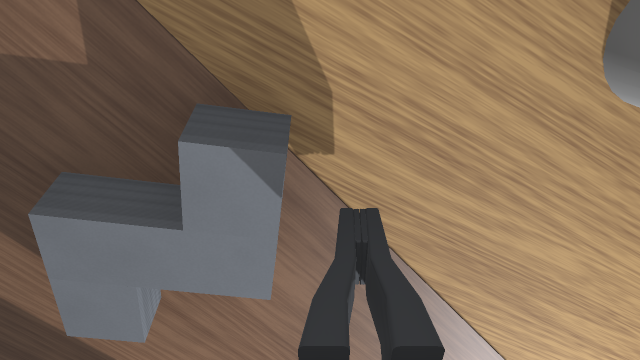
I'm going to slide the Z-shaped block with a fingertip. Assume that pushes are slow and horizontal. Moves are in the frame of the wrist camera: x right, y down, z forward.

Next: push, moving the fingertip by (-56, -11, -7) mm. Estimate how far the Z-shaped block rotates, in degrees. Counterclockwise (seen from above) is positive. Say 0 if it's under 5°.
21

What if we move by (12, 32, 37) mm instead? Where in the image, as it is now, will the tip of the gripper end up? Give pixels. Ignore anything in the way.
(380, 298)

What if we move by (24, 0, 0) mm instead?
(429, 230)
